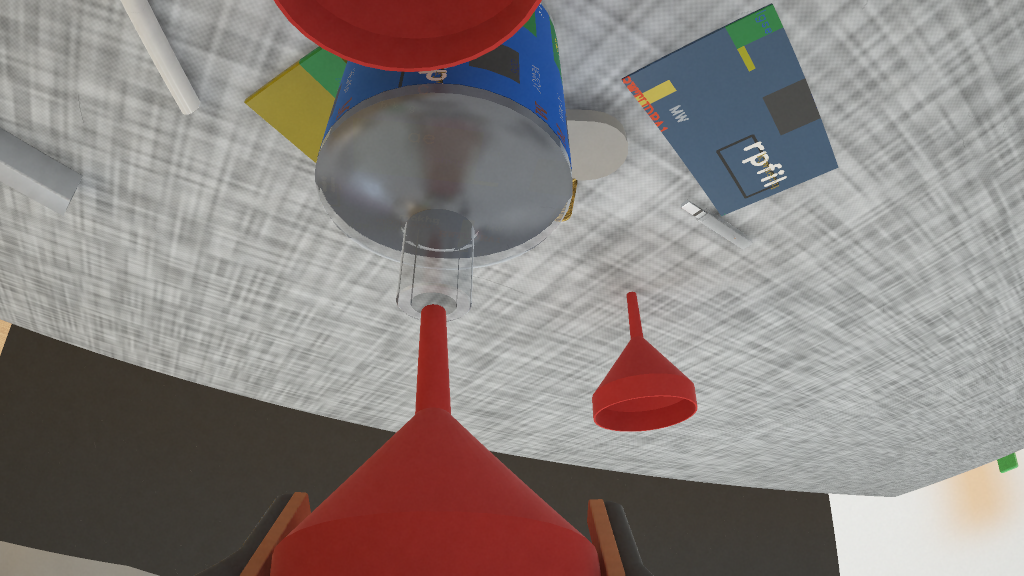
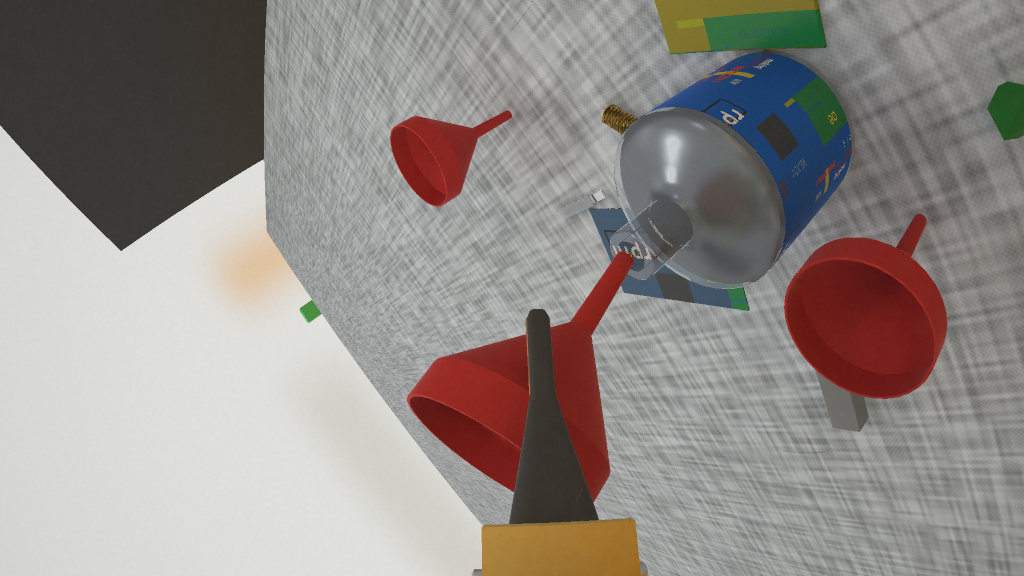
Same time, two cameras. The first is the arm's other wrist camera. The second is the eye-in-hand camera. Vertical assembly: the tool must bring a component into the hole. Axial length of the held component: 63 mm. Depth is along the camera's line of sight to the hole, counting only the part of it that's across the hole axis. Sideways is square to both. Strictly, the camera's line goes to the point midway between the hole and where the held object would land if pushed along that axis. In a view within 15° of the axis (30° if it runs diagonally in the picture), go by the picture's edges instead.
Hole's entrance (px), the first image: (433, 304)
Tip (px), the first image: (433, 313)
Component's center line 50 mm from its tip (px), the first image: (435, 554)
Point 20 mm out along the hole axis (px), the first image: (427, 398)
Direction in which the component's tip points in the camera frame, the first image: [-0.08, -0.69, 0.72]
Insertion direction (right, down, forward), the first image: [0.00, -0.85, 0.53]
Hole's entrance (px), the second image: (630, 256)
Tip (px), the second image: (625, 258)
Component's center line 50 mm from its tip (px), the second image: (526, 411)
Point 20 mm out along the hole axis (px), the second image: (580, 298)
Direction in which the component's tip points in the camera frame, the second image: [0.54, -0.72, 0.43]
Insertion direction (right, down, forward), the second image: [0.73, -0.55, 0.40]
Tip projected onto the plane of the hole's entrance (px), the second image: (629, 255)
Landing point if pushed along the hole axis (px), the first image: (434, 306)

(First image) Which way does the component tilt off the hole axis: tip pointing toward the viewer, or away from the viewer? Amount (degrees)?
Away, 14°

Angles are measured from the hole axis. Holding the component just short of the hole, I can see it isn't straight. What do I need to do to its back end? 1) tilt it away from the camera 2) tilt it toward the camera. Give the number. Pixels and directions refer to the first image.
1

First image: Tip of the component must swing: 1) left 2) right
2

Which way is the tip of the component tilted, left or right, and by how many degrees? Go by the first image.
Left, 2 degrees
